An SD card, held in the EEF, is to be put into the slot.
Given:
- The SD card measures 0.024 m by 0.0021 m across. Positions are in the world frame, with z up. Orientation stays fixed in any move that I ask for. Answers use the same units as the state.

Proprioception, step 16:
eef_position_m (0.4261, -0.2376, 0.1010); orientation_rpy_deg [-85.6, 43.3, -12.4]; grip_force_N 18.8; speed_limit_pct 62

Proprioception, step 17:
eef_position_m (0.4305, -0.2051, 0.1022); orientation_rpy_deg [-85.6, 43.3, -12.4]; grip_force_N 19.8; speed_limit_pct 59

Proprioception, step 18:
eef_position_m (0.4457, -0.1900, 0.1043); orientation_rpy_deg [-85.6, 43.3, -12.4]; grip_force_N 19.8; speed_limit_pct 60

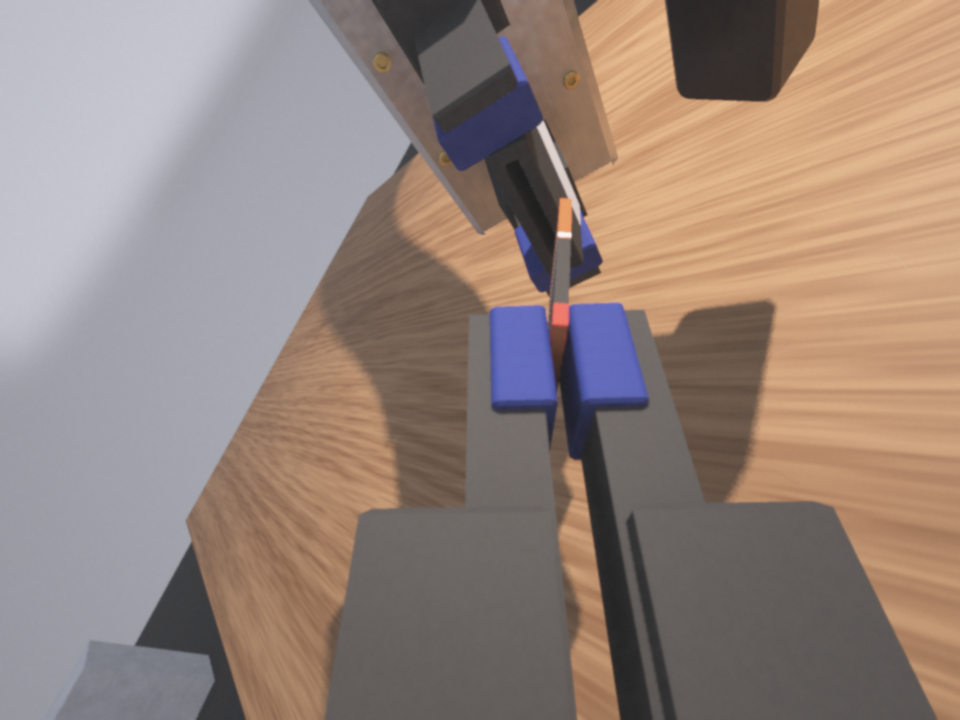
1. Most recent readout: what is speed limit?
60%

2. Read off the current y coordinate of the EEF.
-0.1900

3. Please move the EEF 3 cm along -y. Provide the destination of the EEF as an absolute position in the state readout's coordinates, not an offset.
(0.4457, -0.2200, 0.1043)

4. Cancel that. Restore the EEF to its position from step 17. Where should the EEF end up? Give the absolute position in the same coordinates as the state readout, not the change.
(0.4305, -0.2051, 0.1022)
